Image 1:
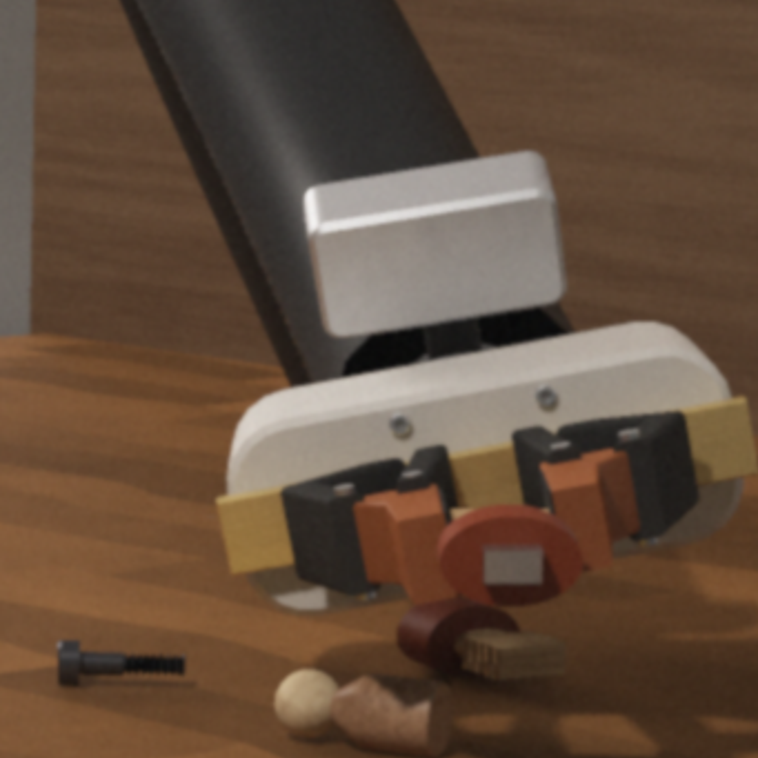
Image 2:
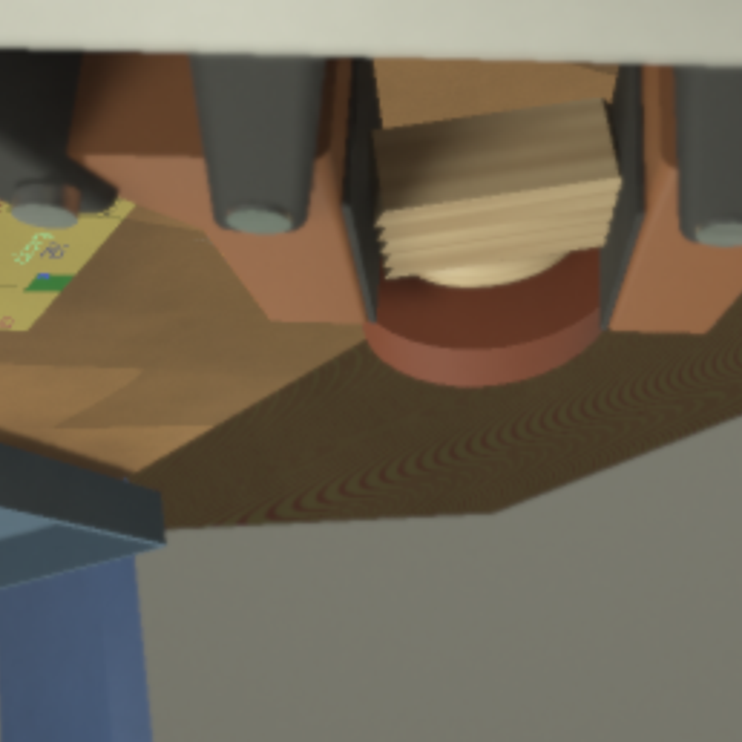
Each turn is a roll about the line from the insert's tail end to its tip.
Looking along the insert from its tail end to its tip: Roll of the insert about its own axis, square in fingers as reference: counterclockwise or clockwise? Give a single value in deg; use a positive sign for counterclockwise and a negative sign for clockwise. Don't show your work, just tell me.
+11

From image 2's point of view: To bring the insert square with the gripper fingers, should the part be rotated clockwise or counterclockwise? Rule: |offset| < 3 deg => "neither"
clockwise

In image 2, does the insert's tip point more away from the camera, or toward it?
away

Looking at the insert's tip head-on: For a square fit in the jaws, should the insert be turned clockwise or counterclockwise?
counterclockwise
